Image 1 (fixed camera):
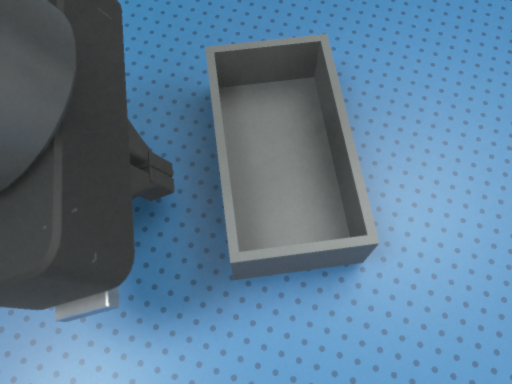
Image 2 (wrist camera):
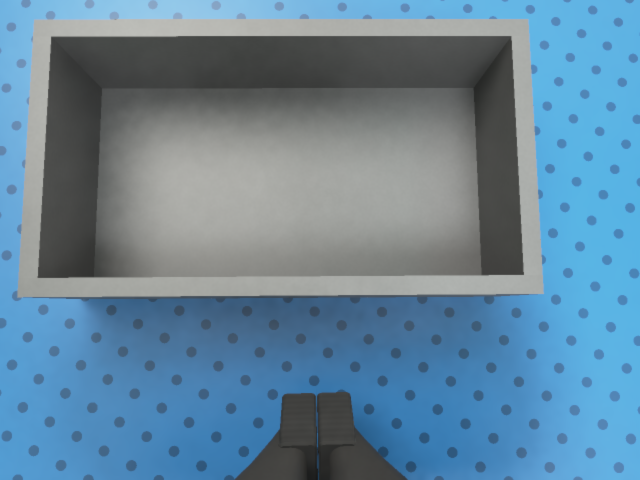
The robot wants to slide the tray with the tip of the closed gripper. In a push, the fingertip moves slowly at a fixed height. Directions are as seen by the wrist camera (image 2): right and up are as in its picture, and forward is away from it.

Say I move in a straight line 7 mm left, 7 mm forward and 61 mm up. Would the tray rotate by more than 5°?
No
